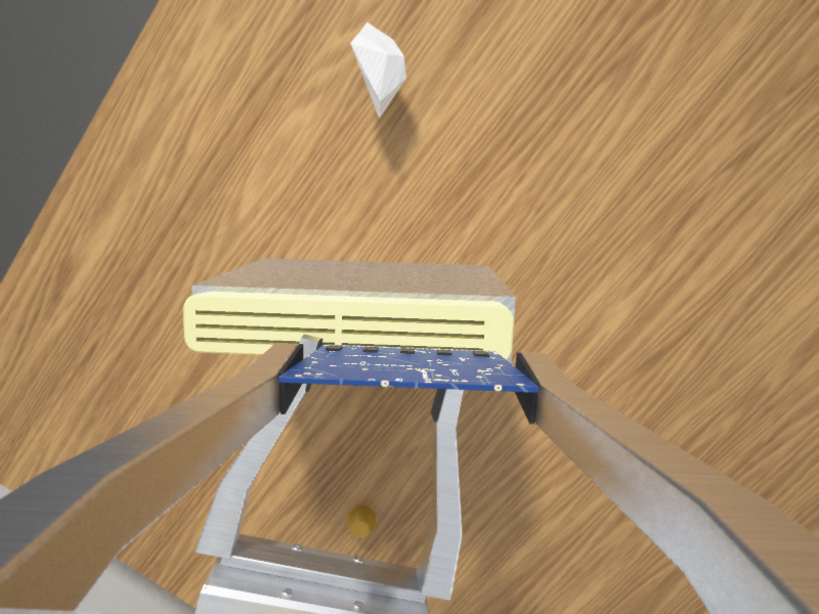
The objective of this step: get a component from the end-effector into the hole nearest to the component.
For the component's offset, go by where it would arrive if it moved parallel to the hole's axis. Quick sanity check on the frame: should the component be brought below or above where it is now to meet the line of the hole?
Below
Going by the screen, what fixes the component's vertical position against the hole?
Bring it lower
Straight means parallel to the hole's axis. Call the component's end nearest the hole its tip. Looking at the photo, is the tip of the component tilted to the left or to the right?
To the left.
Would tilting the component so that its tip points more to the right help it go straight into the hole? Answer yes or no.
yes
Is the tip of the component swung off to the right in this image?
No.
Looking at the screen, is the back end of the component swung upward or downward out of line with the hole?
upward
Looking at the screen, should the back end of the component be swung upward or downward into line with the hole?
downward
